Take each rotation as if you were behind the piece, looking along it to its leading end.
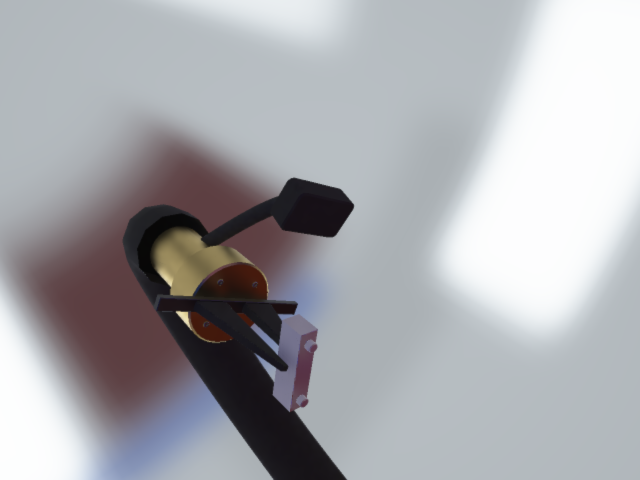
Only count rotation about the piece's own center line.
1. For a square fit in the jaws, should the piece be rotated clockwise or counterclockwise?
Counterclockwise
